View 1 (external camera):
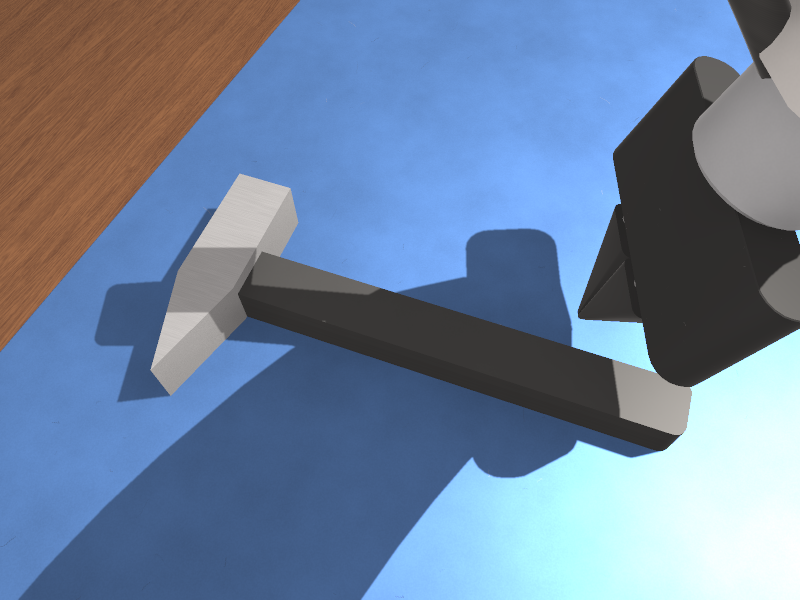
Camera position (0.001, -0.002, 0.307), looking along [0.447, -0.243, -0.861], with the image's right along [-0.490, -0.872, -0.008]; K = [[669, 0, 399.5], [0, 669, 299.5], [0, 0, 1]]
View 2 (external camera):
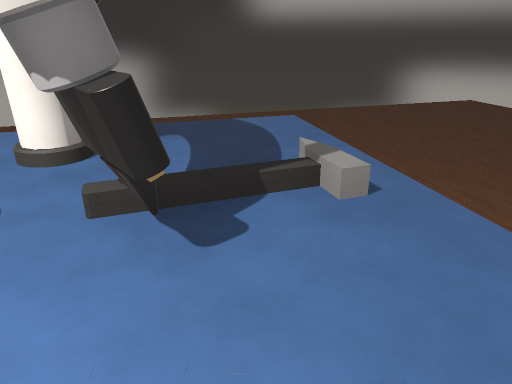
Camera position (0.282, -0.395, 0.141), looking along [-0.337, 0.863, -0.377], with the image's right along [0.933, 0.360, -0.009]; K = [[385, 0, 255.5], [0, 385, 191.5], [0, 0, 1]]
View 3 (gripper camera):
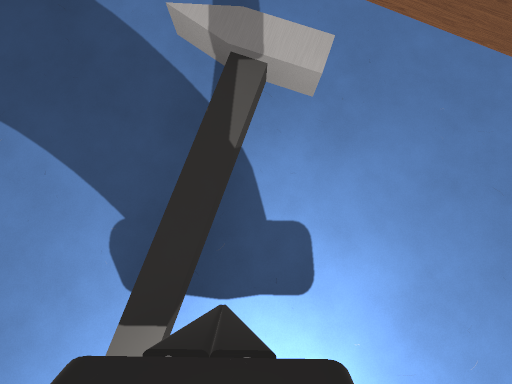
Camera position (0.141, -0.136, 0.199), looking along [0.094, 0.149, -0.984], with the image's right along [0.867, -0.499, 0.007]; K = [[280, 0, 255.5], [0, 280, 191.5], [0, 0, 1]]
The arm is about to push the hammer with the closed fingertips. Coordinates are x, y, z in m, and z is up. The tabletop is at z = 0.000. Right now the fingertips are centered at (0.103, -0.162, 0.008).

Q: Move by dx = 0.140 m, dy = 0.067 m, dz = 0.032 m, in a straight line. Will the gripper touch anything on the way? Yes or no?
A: No
